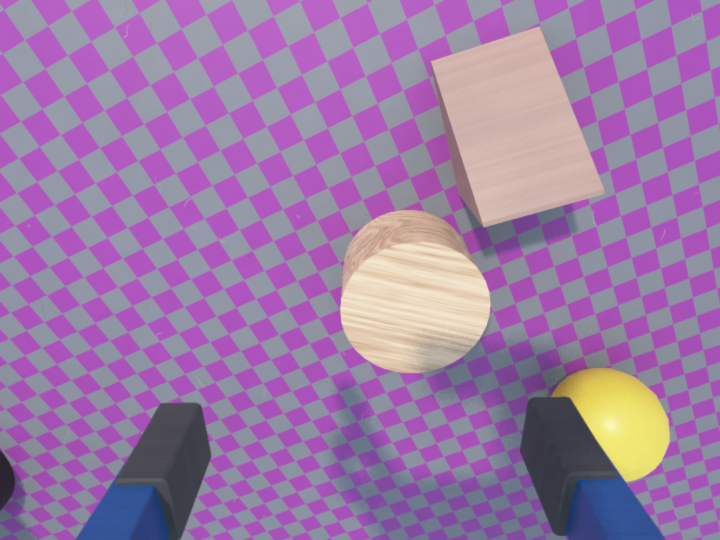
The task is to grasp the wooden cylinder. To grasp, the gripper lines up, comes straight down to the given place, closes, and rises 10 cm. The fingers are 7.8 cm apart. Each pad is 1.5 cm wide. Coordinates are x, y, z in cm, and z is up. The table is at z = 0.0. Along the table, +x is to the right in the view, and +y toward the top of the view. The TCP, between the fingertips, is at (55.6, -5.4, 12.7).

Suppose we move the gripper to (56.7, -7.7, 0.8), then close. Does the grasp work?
No.

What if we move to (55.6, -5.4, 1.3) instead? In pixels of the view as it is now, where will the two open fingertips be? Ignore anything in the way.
(278, 254) and (445, 252)
